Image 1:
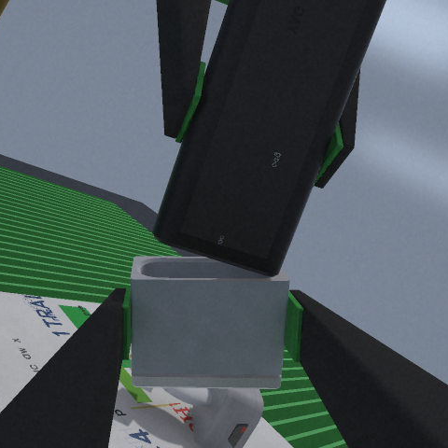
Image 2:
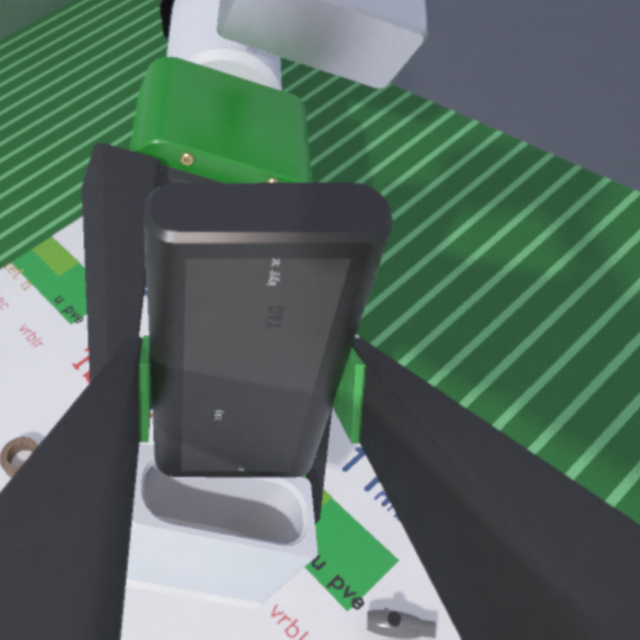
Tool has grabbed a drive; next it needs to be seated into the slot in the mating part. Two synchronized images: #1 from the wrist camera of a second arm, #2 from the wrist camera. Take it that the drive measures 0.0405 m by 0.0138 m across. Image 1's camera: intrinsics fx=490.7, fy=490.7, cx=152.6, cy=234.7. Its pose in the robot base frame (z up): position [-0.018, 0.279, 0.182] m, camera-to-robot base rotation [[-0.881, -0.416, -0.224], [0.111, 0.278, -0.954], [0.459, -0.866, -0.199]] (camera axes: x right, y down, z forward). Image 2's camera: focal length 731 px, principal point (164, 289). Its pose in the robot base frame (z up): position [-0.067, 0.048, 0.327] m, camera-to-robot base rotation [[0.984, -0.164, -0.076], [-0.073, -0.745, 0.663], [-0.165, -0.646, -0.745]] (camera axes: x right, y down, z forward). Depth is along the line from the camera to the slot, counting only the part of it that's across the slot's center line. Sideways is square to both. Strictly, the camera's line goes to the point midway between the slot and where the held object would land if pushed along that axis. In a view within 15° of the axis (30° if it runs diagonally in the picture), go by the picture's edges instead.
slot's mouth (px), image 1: (207, 267)
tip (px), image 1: (213, 255)
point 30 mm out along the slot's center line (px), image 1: (210, 176)
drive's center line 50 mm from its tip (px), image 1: (272, 94)
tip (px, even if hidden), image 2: (232, 454)
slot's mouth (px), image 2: (226, 499)
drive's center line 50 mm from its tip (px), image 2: (248, 344)
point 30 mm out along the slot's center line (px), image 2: (274, 440)
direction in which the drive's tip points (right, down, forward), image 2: [0.01, 0.63, 0.78]
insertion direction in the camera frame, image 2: [-0.30, 0.65, 0.70]
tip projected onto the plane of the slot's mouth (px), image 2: (222, 467)
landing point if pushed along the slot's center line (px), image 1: (213, 277)
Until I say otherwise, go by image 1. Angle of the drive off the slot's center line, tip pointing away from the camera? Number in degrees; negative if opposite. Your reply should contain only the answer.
-7
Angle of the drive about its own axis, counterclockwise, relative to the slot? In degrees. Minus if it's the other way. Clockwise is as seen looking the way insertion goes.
3
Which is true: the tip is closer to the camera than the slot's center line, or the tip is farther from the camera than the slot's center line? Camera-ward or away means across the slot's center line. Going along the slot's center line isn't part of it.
closer
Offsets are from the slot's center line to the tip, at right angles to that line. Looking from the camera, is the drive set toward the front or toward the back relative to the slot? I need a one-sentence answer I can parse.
It is set toward the front.
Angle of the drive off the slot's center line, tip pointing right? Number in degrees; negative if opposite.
-17
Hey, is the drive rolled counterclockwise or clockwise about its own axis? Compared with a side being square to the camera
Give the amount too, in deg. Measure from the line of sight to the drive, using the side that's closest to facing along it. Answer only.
counterclockwise, 14°
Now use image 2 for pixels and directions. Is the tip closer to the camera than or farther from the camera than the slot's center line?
farther
